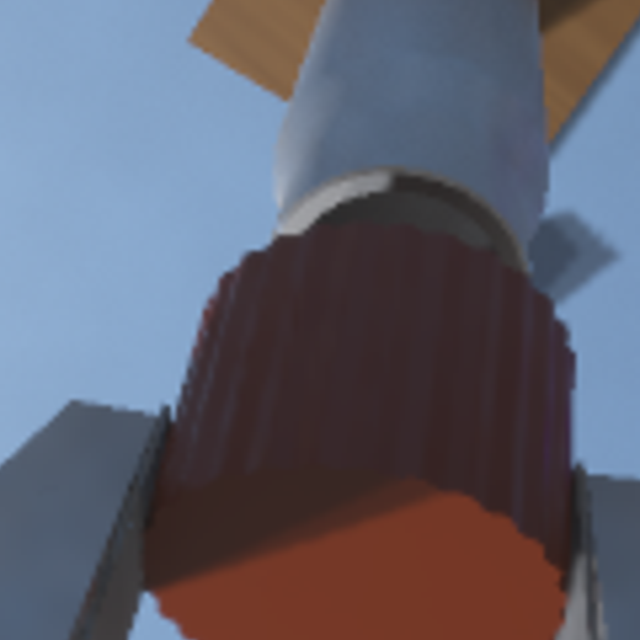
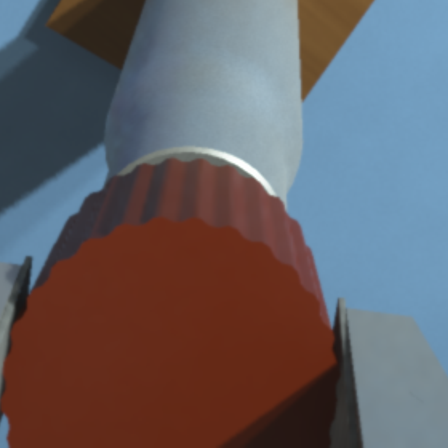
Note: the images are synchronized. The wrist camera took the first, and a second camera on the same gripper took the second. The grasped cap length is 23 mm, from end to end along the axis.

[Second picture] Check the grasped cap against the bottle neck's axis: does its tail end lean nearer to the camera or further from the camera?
Nearer

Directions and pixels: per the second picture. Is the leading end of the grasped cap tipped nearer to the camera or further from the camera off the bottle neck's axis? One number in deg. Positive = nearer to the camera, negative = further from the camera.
-16

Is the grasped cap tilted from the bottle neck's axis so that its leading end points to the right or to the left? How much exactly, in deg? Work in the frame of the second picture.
Left, 1 degree
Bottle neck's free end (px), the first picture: [395, 290]
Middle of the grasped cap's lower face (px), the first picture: [386, 359]
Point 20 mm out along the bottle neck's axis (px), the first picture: [378, 417]
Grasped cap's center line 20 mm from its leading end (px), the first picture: [355, 562]
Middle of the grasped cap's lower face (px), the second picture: [181, 295]
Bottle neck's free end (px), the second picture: [189, 237]
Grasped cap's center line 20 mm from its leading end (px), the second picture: [173, 373]
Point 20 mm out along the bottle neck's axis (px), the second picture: [173, 348]
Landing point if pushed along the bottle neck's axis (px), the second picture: [189, 236]
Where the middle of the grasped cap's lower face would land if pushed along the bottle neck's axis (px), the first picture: [395, 290]

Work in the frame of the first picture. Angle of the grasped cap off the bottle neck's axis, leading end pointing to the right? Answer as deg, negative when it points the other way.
+1

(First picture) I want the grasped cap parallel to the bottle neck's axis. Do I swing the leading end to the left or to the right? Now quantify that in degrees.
Left, 1 degree
